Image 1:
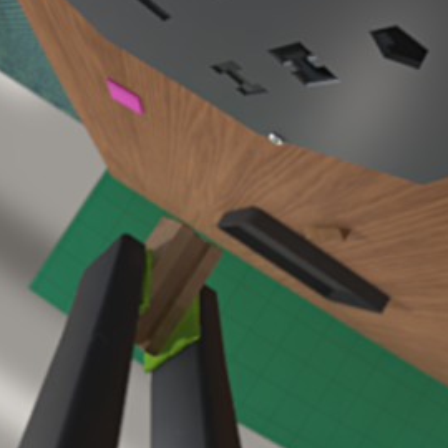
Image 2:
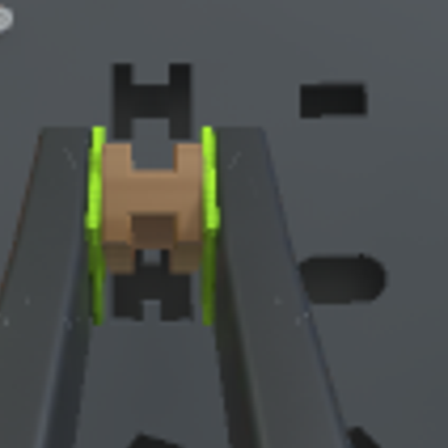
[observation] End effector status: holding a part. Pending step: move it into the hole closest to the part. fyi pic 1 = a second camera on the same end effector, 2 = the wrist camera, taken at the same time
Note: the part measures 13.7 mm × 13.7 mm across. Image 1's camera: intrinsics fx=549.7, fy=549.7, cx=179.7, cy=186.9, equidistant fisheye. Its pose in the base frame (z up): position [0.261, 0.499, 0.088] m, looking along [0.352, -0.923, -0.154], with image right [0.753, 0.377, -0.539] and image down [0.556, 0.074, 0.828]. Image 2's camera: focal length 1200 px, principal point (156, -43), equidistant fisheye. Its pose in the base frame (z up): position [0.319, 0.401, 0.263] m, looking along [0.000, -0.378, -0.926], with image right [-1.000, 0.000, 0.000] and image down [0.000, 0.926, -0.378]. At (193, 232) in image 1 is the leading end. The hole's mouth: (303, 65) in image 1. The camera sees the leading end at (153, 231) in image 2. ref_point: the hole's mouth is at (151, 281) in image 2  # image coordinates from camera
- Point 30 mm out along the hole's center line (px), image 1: (249, 152)
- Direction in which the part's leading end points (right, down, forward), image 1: [0.54, -0.83, 0.15]
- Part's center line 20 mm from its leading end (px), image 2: (152, 208)
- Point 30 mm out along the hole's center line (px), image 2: (150, 262)
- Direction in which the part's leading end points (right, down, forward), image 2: [0.00, 0.38, 0.93]
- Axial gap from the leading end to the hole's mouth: 55.5 mm
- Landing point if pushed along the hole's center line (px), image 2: (153, 274)
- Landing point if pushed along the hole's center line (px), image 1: (298, 65)

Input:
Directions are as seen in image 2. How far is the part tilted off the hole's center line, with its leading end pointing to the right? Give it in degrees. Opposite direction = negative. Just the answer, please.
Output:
0

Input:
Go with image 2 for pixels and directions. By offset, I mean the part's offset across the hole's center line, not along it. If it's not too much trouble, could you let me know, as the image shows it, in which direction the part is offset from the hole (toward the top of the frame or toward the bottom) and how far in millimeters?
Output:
Toward the top of the frame, 1.6 mm

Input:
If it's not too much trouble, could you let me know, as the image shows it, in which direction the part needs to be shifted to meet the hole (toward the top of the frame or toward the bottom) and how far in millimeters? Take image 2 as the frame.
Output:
Toward the bottom of the frame, 1.6 mm

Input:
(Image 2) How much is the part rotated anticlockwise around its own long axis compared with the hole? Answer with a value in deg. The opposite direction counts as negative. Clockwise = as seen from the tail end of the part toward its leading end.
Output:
0
